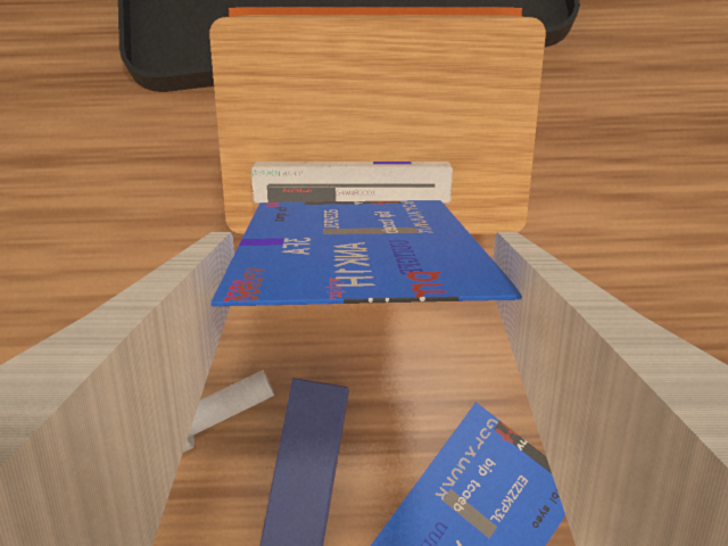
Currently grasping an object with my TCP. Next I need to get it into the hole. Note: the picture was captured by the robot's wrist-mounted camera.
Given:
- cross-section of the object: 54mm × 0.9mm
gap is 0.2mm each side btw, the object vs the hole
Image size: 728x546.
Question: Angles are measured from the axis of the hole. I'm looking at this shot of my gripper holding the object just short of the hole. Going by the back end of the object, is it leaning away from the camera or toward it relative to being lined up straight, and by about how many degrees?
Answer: Toward the camera, 5°

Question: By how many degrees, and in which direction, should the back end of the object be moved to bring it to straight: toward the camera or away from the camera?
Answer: 5°, away from the camera

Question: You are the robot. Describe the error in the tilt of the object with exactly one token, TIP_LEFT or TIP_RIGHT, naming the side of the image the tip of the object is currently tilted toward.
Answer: TIP_LEFT
